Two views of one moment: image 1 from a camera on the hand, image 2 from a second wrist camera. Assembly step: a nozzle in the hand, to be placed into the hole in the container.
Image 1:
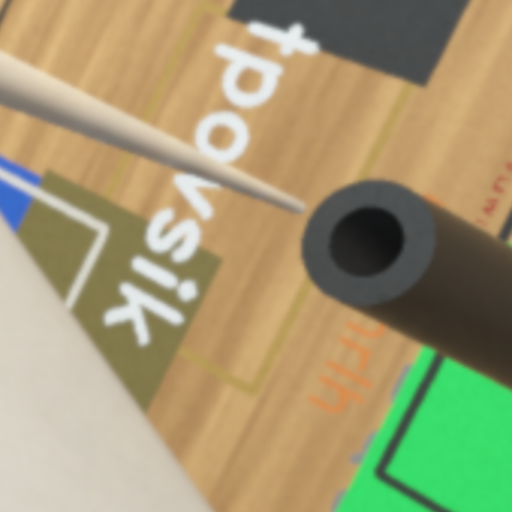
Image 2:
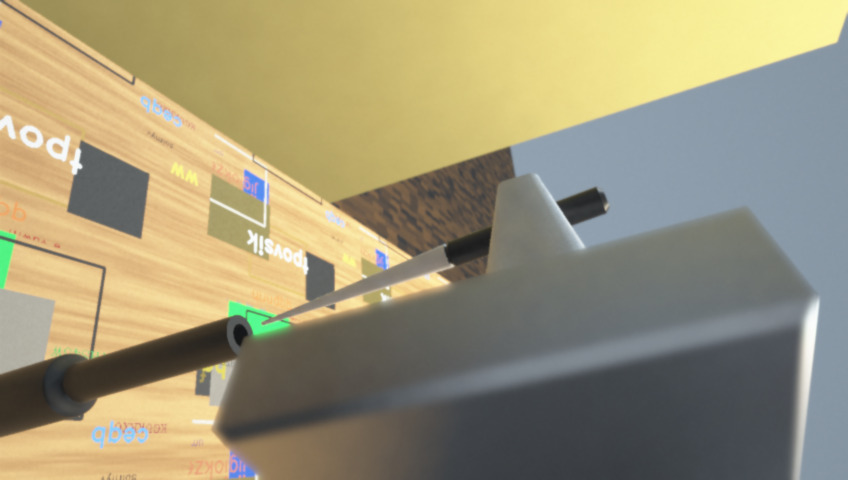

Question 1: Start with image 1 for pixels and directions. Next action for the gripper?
Swing the nozzle's rear end 4 deg toward the top of the picture, pivoting on its tip. Move the nozzle 1.4 mm toward the viewer. Then push it straight in.
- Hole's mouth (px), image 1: (366, 241)
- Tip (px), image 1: (299, 207)
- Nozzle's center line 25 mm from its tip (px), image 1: (66, 107)
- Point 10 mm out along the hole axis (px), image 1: (284, 197)
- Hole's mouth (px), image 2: (241, 335)
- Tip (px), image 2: (262, 323)
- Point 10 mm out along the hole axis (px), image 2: (275, 325)
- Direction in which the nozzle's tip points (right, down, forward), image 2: [-0.90, 0.34, 0.29]
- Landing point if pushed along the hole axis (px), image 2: (240, 330)
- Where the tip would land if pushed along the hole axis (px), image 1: (350, 235)
